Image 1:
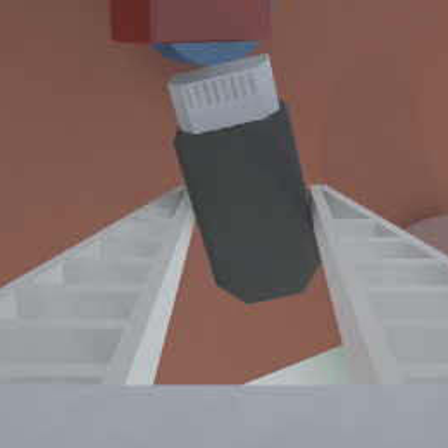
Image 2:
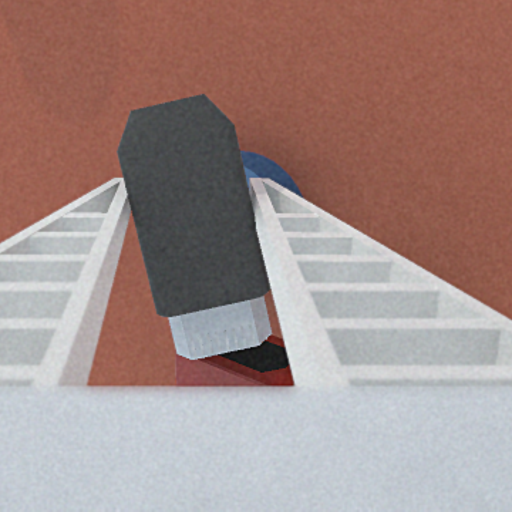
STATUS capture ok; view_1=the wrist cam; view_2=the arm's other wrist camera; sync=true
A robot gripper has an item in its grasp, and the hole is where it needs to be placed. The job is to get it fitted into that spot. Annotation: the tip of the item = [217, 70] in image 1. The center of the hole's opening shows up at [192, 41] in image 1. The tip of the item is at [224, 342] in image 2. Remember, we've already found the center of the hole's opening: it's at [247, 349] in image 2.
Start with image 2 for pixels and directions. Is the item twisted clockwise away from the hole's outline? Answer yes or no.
No
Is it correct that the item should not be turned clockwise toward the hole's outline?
No
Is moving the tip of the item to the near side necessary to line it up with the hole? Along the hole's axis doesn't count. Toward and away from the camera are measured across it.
No
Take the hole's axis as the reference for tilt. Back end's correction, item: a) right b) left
a
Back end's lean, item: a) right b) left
b
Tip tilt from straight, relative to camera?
8.5° toward the camera.
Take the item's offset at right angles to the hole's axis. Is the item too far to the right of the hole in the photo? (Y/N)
N
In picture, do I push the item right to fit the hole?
Yes
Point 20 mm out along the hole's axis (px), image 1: [196, 156]
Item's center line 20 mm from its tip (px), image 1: [246, 178]
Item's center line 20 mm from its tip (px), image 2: [199, 234]
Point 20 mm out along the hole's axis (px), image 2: [249, 250]
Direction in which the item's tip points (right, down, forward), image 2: [0.22, 0.97, 0.12]
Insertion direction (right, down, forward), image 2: [0.01, 0.96, 0.28]
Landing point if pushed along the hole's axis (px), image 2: [224, 365]
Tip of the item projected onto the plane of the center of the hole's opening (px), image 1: [217, 42]
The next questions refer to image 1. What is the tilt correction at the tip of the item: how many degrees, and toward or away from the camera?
8.5° away from the camera
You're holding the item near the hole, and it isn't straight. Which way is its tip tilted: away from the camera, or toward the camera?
toward
